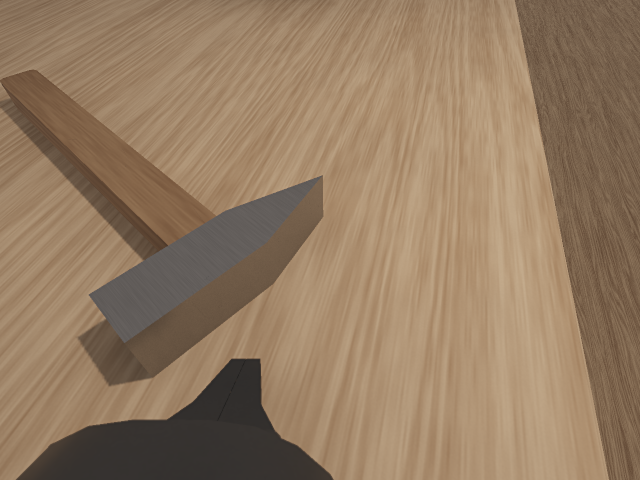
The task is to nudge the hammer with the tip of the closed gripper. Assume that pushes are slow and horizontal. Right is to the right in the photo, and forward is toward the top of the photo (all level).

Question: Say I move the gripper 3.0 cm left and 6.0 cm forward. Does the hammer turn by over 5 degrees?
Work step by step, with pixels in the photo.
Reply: The push goes from (247, 377) to (199, 251).
In the photo, it goes mostly up.
The center of mass is at (196, 249). Projected to the push's height, it's at (198, 256).
The push's line passes through the center of mass.
Pushing up, through the center of mass, slides it with almost no turn.
Answer: No

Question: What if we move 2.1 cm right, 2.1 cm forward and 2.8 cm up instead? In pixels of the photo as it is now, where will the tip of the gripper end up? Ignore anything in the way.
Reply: (304, 282)

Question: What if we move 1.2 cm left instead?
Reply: (212, 377)

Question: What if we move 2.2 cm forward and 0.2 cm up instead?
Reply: (254, 318)

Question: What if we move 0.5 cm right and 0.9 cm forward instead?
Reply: (263, 354)

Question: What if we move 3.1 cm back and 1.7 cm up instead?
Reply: (223, 462)

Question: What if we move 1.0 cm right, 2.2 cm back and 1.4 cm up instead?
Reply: (264, 431)

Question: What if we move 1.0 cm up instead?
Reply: (243, 365)
